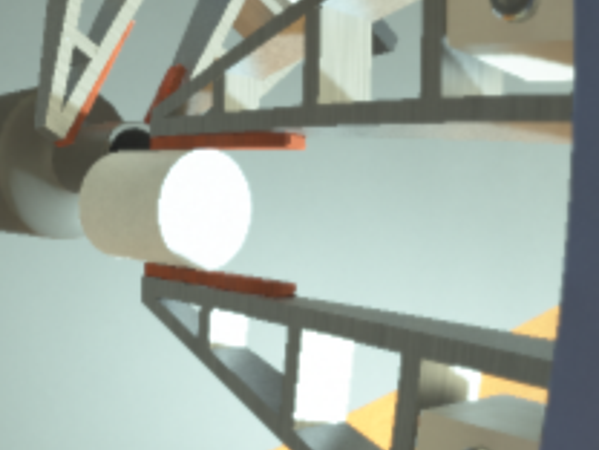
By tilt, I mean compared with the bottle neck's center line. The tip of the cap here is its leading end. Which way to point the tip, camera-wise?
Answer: Away from the camera.
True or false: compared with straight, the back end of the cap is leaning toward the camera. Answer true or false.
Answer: false
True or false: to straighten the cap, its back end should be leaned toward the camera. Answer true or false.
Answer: true
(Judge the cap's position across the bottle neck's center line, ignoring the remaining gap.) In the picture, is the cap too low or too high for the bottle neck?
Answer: It's too low in the picture.
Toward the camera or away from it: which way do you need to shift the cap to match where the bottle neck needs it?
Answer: Away
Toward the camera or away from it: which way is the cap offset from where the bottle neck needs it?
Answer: Toward
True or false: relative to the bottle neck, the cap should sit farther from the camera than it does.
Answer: True
